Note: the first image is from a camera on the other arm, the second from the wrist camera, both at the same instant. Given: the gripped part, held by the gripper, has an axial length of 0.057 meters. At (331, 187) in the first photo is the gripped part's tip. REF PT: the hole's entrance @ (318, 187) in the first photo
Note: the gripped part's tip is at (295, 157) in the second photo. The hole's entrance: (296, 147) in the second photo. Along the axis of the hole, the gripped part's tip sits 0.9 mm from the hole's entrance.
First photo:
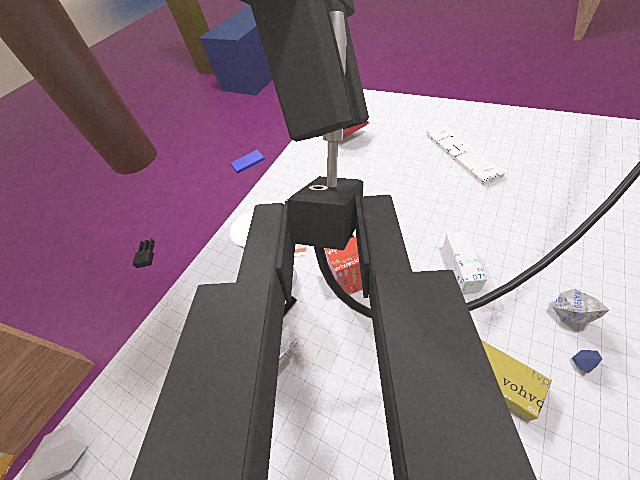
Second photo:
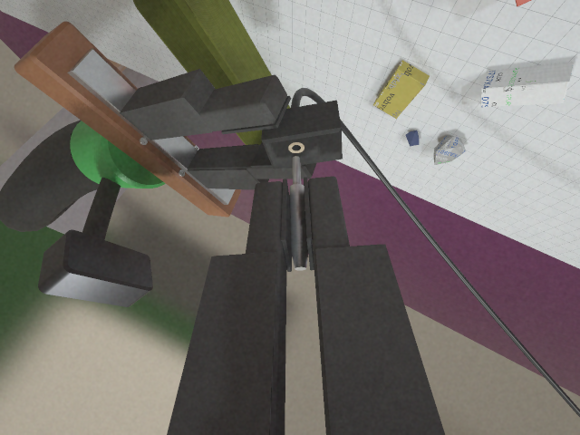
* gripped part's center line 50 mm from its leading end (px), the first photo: (335, 38)
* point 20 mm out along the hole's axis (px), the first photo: (318, 136)
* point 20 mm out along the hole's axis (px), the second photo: (298, 182)
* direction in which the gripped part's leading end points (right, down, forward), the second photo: [-0.02, -0.89, 0.46]
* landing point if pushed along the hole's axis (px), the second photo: (295, 156)
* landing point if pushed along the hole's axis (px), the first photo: (331, 189)
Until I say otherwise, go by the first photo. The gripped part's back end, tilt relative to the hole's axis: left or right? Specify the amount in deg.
0 degrees
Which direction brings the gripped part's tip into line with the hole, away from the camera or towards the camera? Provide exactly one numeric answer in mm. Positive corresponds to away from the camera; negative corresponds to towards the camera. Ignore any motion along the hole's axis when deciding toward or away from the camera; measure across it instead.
3
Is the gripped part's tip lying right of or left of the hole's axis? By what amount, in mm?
right, 5 mm
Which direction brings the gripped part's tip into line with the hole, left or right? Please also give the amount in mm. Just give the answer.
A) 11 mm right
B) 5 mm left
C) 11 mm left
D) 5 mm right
B
